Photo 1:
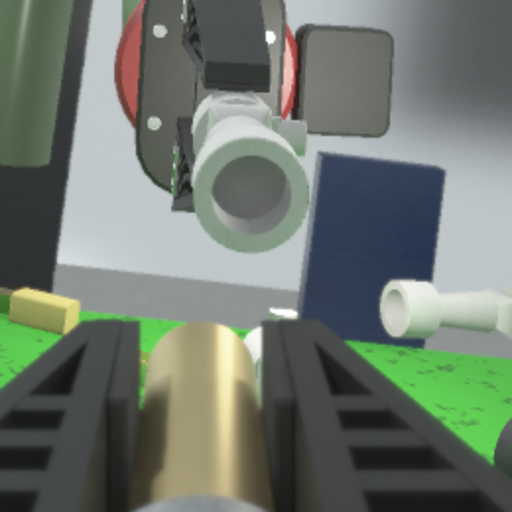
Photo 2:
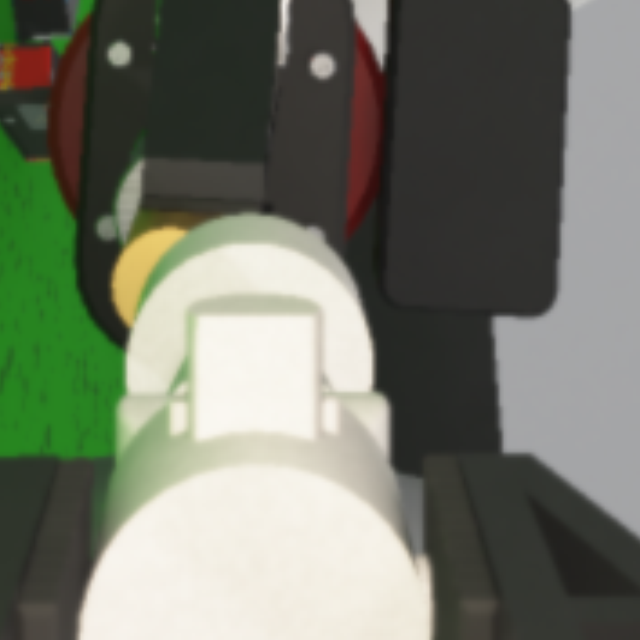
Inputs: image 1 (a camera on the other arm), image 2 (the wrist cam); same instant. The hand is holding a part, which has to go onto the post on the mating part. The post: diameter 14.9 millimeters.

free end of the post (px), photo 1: (200, 376)
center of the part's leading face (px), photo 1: (251, 195)
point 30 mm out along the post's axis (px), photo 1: (200, 308)
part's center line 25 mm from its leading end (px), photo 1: (244, 170)
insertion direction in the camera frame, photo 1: [0.00, 0.00, -1.00]
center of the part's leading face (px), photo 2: (248, 328)
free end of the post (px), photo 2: (169, 285)
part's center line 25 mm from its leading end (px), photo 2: (250, 396)
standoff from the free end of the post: 68 mm
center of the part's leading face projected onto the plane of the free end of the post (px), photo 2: (251, 214)
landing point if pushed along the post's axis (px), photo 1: (273, 300)
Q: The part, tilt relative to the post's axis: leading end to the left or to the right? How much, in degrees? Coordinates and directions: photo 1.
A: 1 degree right
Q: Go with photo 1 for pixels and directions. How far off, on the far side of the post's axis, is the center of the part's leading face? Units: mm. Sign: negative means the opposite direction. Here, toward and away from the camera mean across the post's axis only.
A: -9
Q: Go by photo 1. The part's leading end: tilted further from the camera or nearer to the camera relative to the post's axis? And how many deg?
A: 1 degree further
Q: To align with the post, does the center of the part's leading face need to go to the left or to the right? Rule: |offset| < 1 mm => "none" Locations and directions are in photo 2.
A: left
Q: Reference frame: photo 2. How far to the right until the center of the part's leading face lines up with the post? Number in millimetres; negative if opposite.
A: -11
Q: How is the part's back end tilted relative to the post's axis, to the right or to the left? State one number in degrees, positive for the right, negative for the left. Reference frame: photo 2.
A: 1
